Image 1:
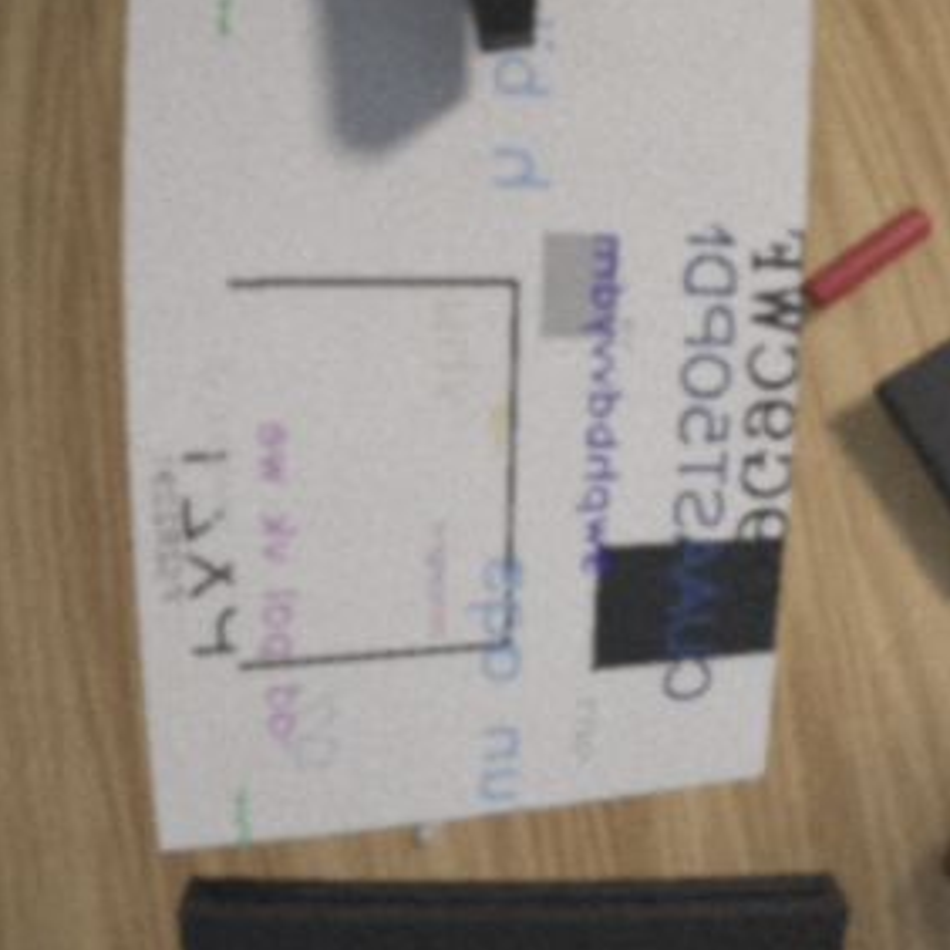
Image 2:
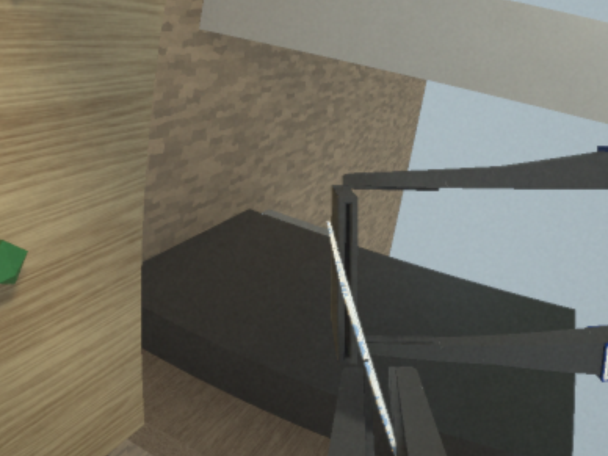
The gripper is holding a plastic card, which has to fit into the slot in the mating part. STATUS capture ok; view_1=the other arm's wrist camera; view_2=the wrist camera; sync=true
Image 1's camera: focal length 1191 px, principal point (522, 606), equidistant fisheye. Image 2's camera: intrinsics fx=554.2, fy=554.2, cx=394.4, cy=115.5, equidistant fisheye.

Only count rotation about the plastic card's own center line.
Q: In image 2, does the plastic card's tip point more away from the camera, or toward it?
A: Away
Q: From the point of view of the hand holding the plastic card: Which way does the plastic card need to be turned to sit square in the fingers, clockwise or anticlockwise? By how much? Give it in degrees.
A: 15.7° clockwise
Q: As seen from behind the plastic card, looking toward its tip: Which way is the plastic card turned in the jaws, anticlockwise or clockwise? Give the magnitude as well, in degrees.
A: 15.7° anticlockwise
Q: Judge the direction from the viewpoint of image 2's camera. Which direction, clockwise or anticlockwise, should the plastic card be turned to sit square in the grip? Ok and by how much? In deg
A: 15.7° clockwise
